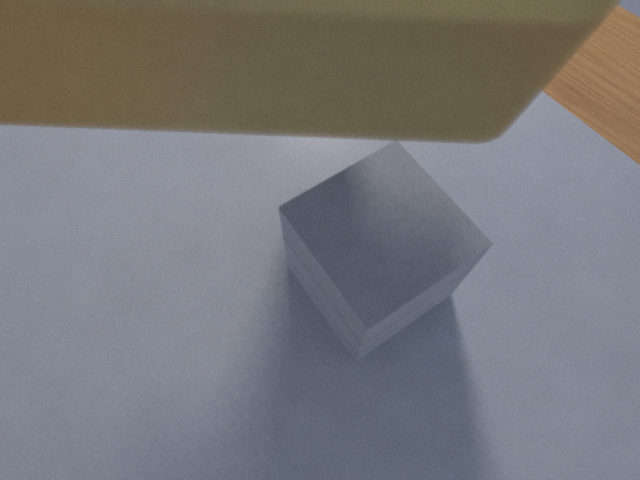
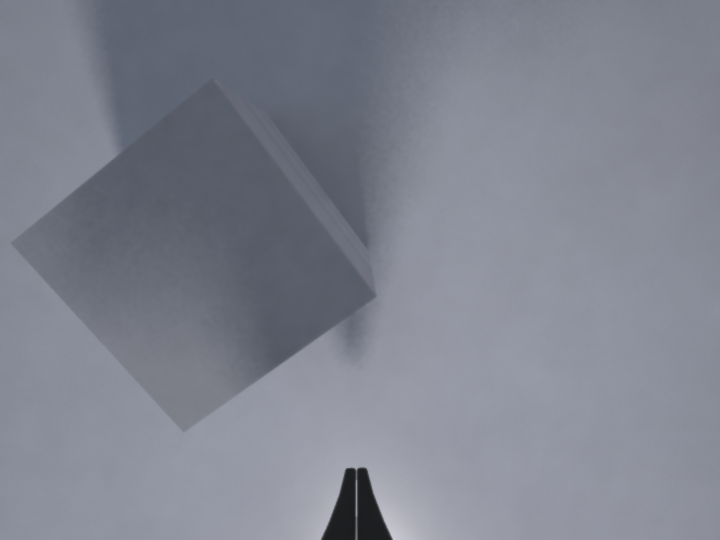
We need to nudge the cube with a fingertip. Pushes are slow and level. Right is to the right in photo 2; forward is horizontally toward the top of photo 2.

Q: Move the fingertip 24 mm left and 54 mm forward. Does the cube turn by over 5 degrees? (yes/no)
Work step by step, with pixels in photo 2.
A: The push goes from (356, 483) to (262, 301).
In photo 2, it goes mostly up.
The center of mass is at (230, 248).
The push's line passes through the center of mass.
Pushing up, through the center of mass, slides it with almost no turn.
Answer: no
